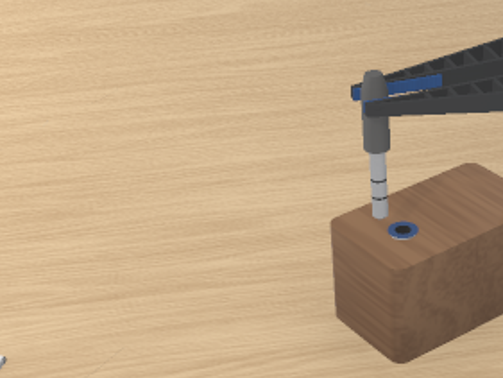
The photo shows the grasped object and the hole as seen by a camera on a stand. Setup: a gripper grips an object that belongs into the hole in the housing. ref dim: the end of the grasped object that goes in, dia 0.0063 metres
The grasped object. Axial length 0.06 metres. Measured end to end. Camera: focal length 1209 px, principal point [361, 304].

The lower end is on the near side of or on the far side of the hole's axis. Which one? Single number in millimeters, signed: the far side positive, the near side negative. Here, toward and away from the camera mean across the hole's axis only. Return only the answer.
-3.7

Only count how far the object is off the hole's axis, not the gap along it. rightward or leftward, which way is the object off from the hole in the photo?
leftward

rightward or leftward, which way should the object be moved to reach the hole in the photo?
rightward

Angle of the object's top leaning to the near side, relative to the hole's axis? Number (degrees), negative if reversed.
-3

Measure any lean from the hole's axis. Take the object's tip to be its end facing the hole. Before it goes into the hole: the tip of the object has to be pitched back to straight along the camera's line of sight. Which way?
Away from the lens
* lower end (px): [380, 216]
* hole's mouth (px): [402, 229]
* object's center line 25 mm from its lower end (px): [377, 159]
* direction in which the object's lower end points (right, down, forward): [0.05, 0.83, 0.55]
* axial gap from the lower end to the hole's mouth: 8.9 mm
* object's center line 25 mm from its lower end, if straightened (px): [378, 161]
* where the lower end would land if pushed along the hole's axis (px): [381, 235]
